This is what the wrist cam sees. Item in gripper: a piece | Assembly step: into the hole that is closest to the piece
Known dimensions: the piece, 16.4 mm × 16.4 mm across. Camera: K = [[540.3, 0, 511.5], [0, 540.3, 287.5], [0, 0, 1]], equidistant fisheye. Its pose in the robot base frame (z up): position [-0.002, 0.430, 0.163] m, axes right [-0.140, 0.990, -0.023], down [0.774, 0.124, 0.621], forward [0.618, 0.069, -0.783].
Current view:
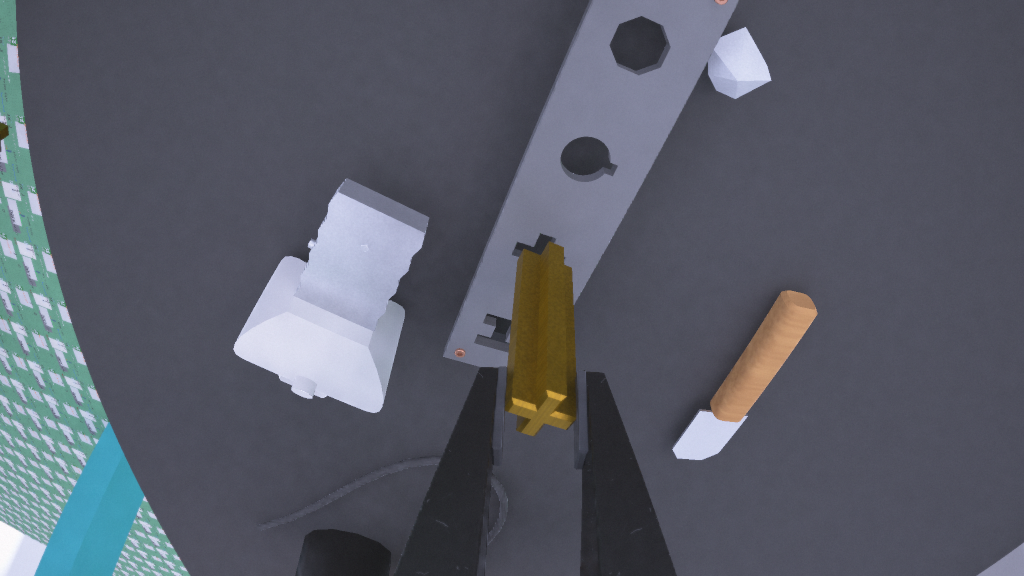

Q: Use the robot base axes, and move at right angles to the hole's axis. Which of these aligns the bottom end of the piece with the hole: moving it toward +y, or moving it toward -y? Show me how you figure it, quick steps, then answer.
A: Move to the right ≈ -1.9 mm, along [-0.20, 0.98, 0.00]
Move further from the camera ≈ 4.2 mm, along [0.98, 0.20, 0.00]
y: -1.9 × 0.98 + 4.2 × 0.2 = -1.0 mm
=> -y
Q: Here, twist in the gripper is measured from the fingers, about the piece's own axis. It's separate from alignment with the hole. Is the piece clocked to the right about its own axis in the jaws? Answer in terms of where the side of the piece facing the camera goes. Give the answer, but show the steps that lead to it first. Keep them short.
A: Across its tip, its midline runs from (523, 254) to (565, 270)
Square in the fingers, that would run from (521, 261) to (568, 263)
So it's rolled about 22° to the right
=> Yes
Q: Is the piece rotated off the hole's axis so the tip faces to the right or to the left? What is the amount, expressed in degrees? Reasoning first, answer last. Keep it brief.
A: Tip at (544, 262)
50 mm back along its center line: (541, 382)
If it were straight, that would be at (549, 384)
The difference has a component of 8.0 px to the left
At about 4.17 px/mm, that's 8.0 / 4.17 = 1.9 mm
Its tail end leans asin(1.9 / 50) = 2° that way, so its tip points to the right
=> Right, 2°
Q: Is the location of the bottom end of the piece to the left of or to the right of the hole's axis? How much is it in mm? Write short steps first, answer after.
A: Tip at (544, 262), hole at (538, 256)
Gap along the axis ≈ 9.3 mm
Pushed straight in, it lands at (544, 245)
Its miss has a component of 5.9 px to the right
Scale that way ≈ 3.06 px/mm
Offset = 5.9 / 3.06 = 1.9 mm
=> Right, 1.9 mm
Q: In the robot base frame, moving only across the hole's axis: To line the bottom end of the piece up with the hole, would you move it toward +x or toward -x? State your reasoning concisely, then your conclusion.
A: Move to the right ≈ -1.9 mm, along [-0.20, 0.98, 0.00]
Move further from the camera ≈ 4.2 mm, along [0.98, 0.20, 0.00]
x: -1.9 × -0.2 + 4.2 × 0.98 = 4.5 mm
=> +x
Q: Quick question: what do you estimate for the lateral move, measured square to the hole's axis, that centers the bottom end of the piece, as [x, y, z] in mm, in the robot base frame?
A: [4.5, -1.0, 0.0]
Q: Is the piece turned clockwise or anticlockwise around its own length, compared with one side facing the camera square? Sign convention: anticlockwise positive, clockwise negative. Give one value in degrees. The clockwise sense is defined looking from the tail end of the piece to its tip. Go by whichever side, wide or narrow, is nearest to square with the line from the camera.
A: -24
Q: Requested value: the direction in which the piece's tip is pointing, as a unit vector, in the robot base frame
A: [0.01, 0.04, -1.00]
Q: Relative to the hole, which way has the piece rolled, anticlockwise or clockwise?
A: Clockwise
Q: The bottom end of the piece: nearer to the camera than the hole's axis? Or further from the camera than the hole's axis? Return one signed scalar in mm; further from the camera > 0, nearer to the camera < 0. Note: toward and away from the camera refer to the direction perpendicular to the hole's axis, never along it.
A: -4.2
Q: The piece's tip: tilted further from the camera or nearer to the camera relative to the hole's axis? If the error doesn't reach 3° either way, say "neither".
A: neither
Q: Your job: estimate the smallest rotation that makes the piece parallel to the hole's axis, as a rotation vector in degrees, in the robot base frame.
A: [-2, 0, 0]
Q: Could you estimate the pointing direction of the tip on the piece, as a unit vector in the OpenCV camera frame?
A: [0.06, -0.61, 0.79]
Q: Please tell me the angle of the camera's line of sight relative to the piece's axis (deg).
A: 35°
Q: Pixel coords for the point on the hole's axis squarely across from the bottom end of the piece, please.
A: (539, 273)
